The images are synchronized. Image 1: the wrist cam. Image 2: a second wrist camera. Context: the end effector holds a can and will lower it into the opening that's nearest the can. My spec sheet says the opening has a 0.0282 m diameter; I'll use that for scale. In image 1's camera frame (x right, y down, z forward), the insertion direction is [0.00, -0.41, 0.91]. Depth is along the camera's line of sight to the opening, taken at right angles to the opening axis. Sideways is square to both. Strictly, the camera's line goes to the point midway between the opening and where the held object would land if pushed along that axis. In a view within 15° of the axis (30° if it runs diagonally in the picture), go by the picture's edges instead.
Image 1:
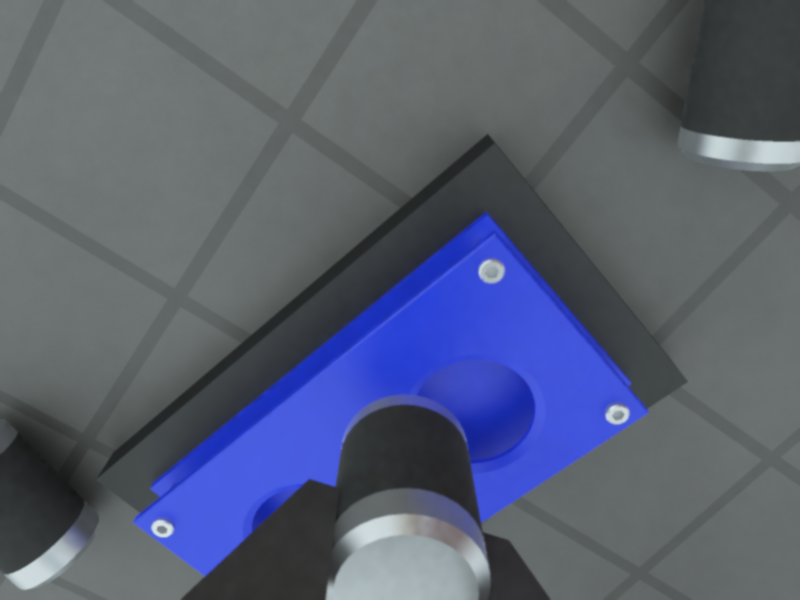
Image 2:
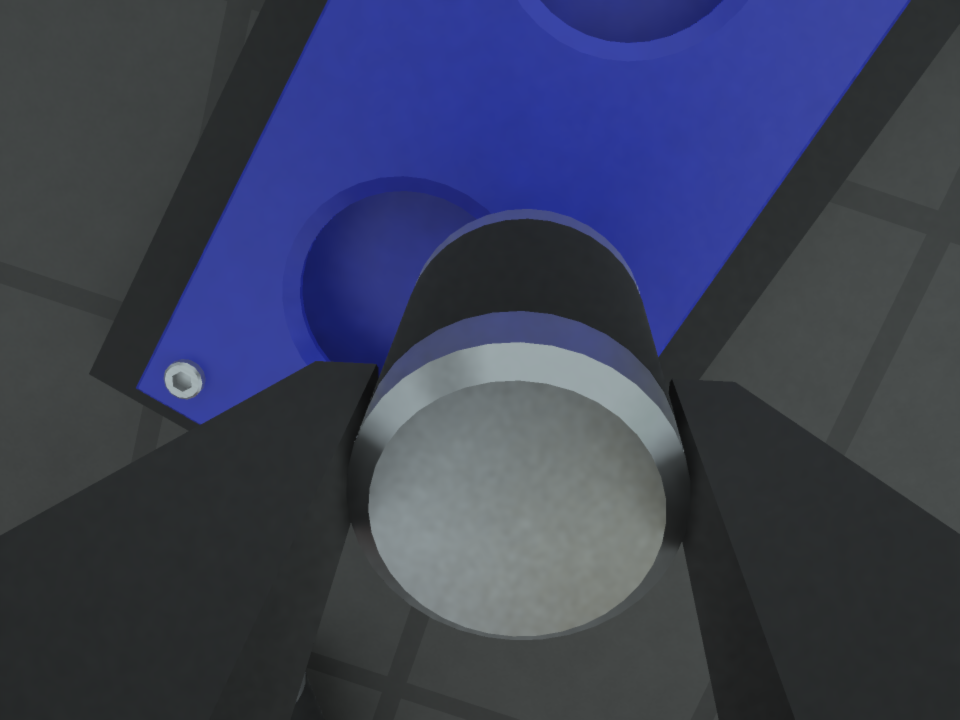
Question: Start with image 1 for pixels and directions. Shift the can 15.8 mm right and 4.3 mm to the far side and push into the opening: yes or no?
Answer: No. Swing the can's tail end 5° to the far side, pivoting on its leading end. Then make that move, and push it straight in.
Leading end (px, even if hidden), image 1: [404, 445]
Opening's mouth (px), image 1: [474, 416]
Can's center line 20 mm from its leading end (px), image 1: [405, 505]
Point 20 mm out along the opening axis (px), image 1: [485, 472]
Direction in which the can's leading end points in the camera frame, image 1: [0.00, -0.33, 0.94]
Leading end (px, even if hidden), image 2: [525, 316]
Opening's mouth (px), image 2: [404, 302]
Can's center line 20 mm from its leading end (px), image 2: [522, 391]
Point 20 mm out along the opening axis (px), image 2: [374, 351]
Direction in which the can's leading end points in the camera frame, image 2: [0.07, -0.39, 0.92]
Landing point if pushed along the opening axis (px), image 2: [531, 285]
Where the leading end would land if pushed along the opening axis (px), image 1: [403, 407]
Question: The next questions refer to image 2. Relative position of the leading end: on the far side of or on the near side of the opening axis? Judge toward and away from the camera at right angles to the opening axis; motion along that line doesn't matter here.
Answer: Near side
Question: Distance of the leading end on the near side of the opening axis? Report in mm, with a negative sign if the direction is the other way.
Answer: 8.4
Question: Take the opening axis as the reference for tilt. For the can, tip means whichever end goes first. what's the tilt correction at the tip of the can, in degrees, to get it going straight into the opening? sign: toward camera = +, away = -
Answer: -3°
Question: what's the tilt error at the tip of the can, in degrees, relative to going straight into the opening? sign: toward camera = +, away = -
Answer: +3°
